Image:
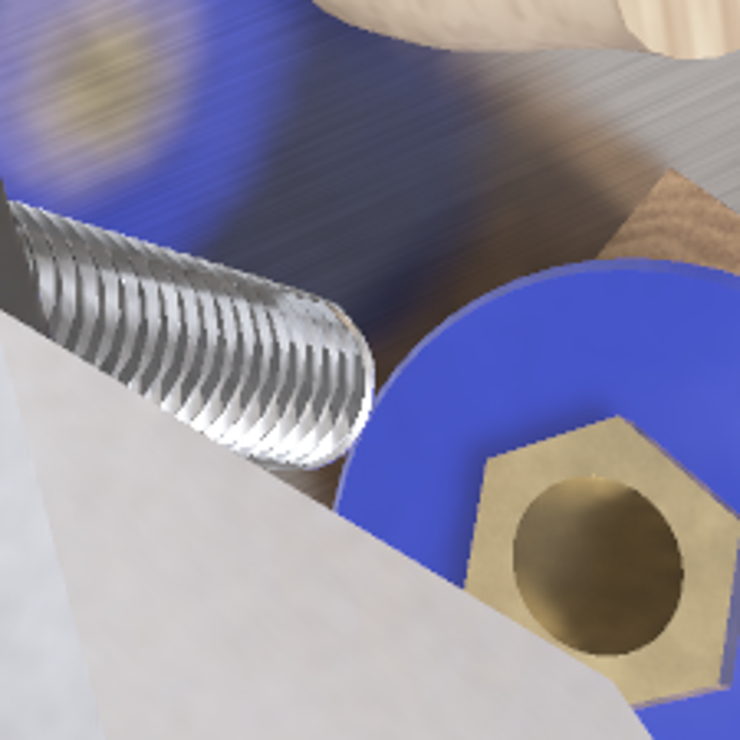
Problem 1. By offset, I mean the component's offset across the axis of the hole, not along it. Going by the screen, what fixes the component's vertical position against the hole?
Bring it lower

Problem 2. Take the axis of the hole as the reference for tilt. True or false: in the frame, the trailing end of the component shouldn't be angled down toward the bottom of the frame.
True

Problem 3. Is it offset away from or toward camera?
Away

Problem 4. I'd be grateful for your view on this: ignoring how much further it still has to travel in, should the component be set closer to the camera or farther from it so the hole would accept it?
closer

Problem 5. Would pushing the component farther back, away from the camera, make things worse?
Yes

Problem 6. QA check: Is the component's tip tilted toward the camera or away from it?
The tip is tilted 2° away from the camera.

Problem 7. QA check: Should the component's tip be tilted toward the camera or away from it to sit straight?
The tip should be tilted 2° toward the camera.

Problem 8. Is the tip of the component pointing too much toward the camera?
No
